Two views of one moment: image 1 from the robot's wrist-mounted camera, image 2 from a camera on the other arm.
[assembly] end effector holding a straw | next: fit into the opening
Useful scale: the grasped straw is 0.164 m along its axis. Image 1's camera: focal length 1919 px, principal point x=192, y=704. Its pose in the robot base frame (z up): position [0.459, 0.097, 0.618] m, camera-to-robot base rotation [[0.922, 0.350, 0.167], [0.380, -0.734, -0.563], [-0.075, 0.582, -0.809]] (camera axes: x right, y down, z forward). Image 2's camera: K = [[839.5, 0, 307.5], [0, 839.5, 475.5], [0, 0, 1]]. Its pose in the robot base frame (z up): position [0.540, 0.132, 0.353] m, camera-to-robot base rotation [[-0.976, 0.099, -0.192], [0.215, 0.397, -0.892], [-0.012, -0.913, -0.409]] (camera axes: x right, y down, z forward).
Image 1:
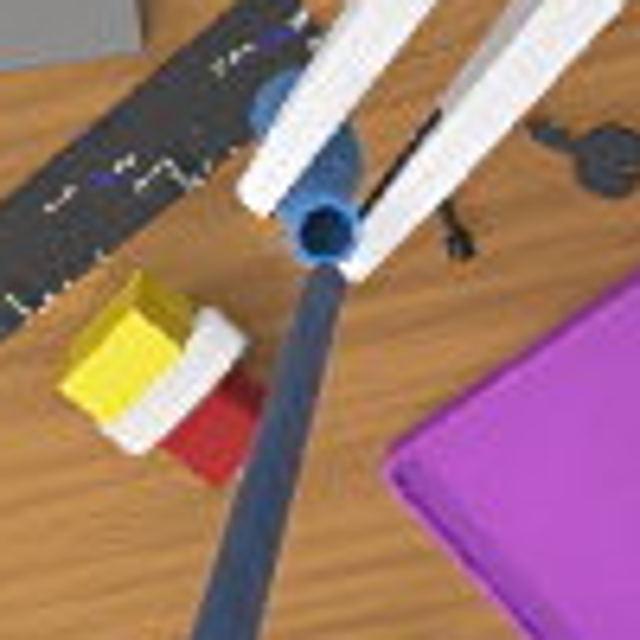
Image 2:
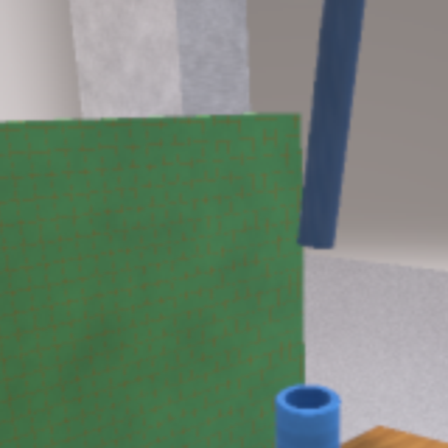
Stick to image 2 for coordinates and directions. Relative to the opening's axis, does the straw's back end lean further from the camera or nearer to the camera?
further
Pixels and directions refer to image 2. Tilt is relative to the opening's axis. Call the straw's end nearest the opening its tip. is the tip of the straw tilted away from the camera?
no
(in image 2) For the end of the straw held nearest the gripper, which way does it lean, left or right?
right
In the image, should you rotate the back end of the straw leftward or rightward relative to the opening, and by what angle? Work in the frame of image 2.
Leftward, 7°
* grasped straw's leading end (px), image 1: x=325, y=283
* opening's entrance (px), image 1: x=325, y=233
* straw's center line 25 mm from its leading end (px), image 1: x=311, y=331
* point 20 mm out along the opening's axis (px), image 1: x=332, y=265
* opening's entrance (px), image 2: x=308, y=398
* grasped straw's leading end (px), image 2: x=315, y=244
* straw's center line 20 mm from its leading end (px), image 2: x=329, y=124
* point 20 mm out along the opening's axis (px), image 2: x=308, y=300
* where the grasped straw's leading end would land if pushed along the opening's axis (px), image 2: x=314, y=396
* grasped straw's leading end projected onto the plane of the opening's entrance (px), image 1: x=315, y=233
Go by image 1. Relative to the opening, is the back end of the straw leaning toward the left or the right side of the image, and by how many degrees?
Toward the left side, 8 degrees
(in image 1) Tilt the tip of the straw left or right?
Left
